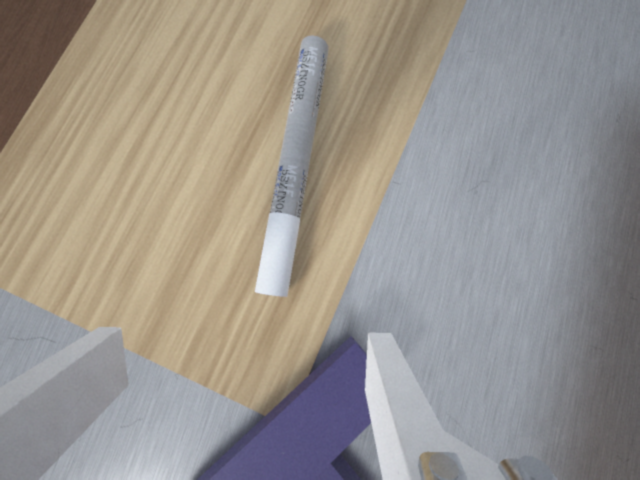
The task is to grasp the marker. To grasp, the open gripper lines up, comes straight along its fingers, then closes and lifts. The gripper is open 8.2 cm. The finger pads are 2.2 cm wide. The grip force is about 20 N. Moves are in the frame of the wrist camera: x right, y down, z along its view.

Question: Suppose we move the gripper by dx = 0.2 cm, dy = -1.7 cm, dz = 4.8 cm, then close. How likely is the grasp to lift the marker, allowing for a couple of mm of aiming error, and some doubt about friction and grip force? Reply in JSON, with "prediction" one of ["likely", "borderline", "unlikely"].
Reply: {"prediction": "likely"}

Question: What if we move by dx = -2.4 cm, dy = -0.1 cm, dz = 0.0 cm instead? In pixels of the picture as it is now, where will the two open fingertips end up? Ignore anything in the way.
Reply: [53, 353] and [293, 358]

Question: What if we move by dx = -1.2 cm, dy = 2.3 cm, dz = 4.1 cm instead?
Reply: [156, 371] and [327, 375]

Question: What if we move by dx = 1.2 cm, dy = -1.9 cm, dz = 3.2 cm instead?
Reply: [198, 286] and [381, 290]

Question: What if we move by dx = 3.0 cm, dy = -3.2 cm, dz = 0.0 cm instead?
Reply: [213, 264] and [455, 268]

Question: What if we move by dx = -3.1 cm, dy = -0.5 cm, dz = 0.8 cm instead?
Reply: [56, 334] and [279, 339]

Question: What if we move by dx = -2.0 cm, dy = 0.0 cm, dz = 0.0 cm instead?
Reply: [67, 357] and [308, 362]
